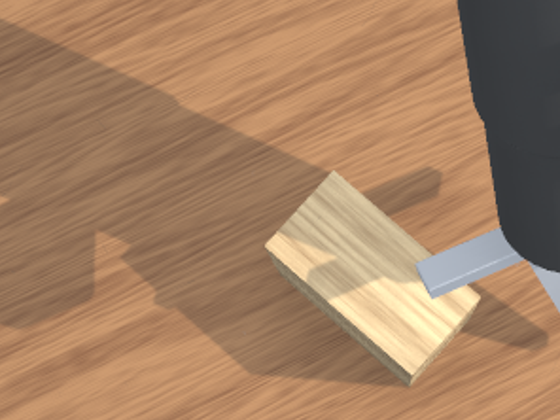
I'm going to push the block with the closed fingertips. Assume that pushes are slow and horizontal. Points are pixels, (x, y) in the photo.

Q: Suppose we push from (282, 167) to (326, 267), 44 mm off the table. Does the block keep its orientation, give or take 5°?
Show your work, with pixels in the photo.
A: In the photo, it goes mostly down.
The center of mass is at (373, 285). Projected to the push's height, it's at (372, 278).
The push's line passes left of the center of mass.
Pushing down, left of the center of mass, turns it counterclockwise.
Answer: No
